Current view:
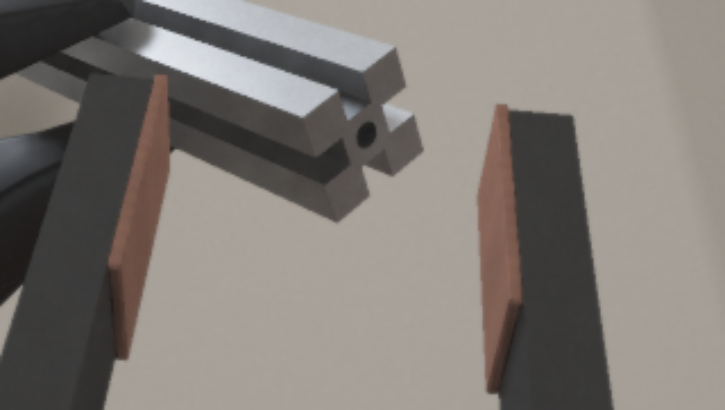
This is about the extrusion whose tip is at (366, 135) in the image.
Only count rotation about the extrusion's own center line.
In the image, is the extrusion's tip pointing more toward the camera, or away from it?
toward

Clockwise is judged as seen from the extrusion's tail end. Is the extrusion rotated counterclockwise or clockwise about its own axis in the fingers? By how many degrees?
15° counterclockwise
